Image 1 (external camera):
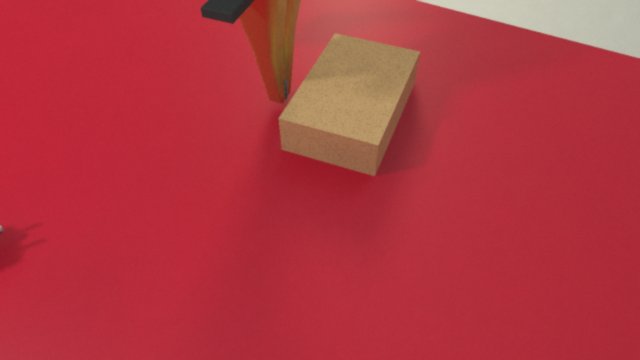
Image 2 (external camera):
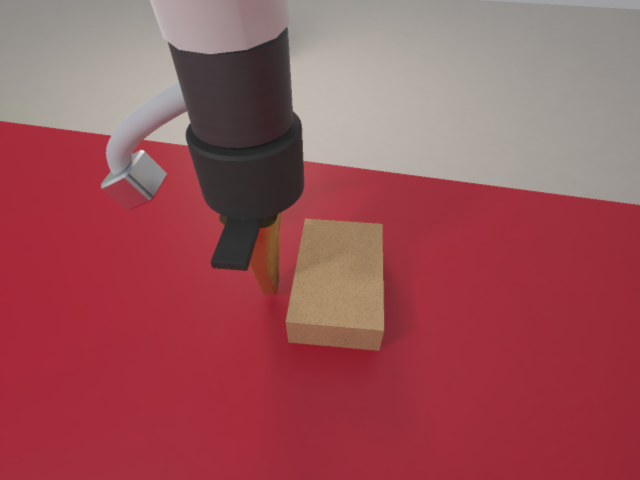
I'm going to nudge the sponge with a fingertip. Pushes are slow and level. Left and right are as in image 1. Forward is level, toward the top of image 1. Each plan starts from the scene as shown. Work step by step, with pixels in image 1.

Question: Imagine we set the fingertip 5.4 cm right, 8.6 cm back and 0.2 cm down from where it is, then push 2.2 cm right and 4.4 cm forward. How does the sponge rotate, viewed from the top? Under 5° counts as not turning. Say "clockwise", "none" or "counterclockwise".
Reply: Center of mass: (353, 99)
Path: (359, 188) to (387, 138)
Looking along the push, its line passes 3.4 cm right of the center of mass.
Pushing on the right turns it counterclockwise.
Answer: counterclockwise

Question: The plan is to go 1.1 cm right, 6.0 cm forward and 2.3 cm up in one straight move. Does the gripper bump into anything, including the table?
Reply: Path of the gripper's tip: (280, 97) to (296, 23)
Height above the table: 0.6 cm to 2.9 cm
Nothing is in the way.
Answer: No

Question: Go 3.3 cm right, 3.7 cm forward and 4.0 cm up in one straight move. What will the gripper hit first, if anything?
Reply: Path of the gripper's tip: (280, 97) to (324, 20)
Height above the table: 0.6 cm to 4.6 cm
Nothing is in the way.
Answer: Nothing

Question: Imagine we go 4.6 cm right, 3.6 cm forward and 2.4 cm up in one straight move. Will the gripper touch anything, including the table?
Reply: Path of the gripper's tip: (280, 97) to (341, 40)
Height above the table: 0.6 cm to 3.0 cm
After 3.1 cm, a finger hits the sponge at (315, 63).
Answer: Yes.

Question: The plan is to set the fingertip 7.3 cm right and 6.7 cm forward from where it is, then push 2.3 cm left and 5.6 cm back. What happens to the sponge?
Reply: Center of mass: (353, 99)
Path: (372, 42) to (347, 86)
Looking along the push, its line passes 1.2 cm right of the center of mass.
Pushing on the right turns it counterclockwise.
Answer: It slides, and turns counterclockwise by about 5° (seen from above).
